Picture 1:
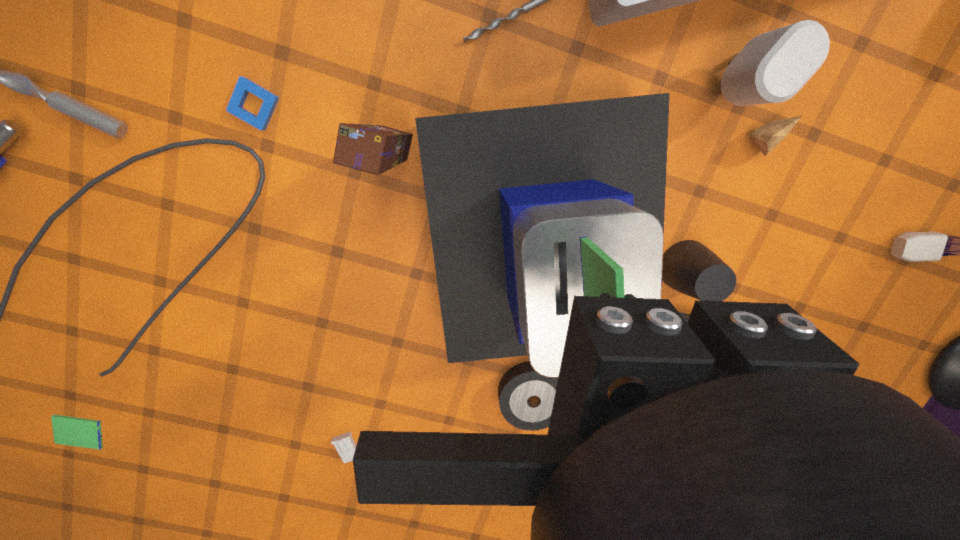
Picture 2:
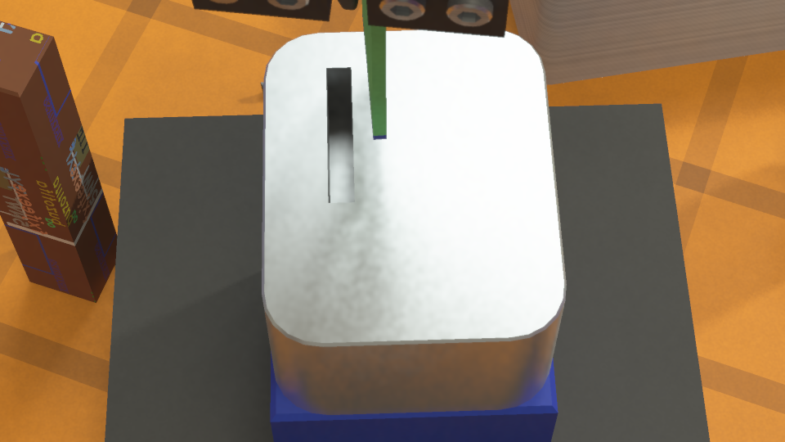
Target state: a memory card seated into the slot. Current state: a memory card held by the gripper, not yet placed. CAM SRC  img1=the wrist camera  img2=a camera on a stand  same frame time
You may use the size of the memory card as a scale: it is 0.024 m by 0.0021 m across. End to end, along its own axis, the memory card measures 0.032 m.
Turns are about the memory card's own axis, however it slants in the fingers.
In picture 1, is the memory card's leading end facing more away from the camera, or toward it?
away
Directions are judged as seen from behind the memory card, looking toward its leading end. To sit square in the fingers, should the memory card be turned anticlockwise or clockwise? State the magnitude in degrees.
clockwise, 11°
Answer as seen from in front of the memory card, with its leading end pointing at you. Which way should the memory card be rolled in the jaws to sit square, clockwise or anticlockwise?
anticlockwise
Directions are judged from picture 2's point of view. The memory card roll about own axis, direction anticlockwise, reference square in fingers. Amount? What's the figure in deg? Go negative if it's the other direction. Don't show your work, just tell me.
11
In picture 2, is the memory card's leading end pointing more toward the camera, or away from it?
away
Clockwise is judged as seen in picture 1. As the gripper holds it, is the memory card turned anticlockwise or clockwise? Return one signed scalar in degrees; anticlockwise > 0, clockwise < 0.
11
